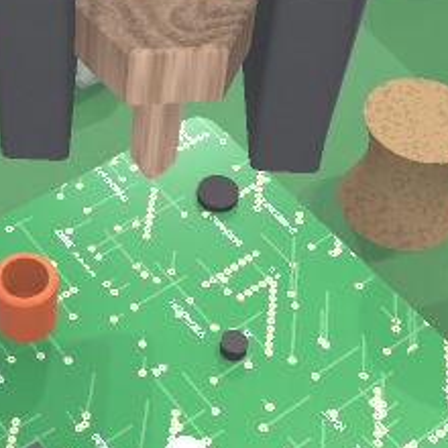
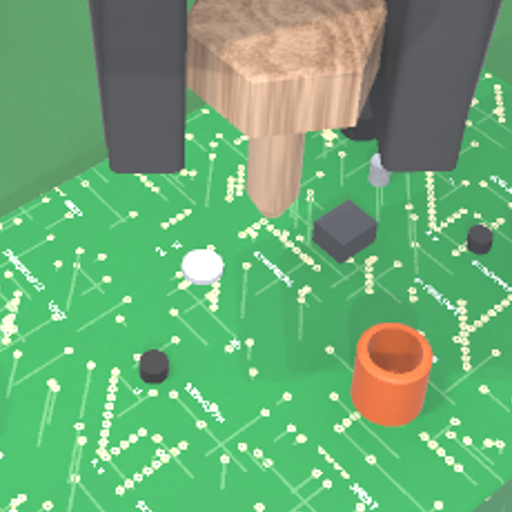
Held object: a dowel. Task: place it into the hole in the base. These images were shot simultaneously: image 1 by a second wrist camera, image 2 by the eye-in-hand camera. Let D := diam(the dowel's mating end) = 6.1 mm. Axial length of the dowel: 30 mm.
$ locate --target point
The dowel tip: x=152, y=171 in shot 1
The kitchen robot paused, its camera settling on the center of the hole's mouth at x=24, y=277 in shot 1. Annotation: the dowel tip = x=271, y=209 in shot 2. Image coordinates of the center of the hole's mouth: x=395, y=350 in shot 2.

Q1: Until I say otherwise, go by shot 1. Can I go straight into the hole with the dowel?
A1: No. Shift the dowel 17.0 mm left and 1.2 mm away from the camera. Then push it straight in.
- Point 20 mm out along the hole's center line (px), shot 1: x=21, y=188
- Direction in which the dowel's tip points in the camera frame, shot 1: [0.00, 0.74, 0.67]
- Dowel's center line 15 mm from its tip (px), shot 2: x=278, y=116
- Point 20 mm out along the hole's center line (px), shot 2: x=414, y=245
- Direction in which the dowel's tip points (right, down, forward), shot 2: [0.00, 0.75, 0.66]
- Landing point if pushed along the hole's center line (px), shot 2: x=260, y=347
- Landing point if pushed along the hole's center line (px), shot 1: x=142, y=287
